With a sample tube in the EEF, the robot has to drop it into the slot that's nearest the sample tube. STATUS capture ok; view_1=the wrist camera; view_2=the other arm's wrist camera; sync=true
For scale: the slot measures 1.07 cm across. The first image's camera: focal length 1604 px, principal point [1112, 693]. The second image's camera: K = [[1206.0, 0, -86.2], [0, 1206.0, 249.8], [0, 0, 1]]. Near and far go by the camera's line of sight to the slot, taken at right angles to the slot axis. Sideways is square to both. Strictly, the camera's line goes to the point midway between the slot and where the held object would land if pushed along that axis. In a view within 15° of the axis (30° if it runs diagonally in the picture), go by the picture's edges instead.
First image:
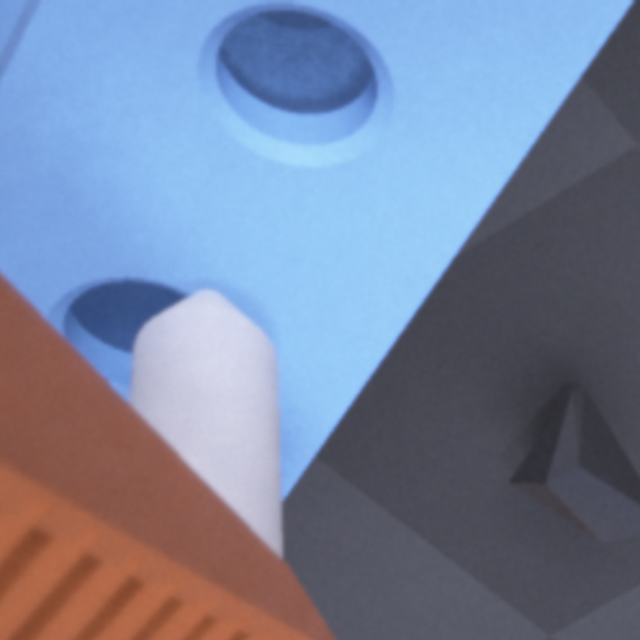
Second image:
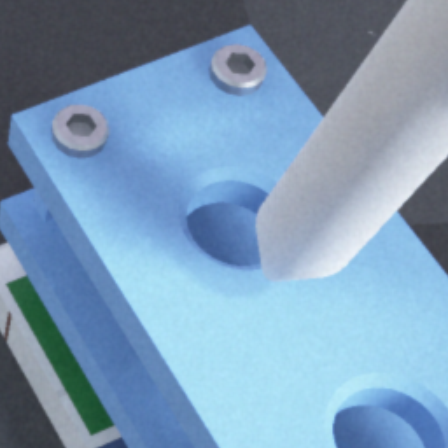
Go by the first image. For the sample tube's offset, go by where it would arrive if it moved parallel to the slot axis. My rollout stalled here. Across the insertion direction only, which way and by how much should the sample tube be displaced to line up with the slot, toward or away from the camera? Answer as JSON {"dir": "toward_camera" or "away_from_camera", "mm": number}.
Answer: {"dir": "away_from_camera", "mm": 6.9}
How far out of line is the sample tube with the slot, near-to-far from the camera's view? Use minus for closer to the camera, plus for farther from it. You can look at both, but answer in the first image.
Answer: -6.9 mm
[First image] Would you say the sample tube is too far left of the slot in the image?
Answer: No
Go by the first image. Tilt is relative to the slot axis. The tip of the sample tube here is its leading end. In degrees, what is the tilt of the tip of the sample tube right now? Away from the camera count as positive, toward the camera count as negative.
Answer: +6°
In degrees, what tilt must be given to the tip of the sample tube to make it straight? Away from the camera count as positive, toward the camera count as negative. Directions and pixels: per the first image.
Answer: -6°
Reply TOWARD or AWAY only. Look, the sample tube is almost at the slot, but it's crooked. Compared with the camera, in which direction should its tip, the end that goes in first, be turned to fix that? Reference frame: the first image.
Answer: TOWARD
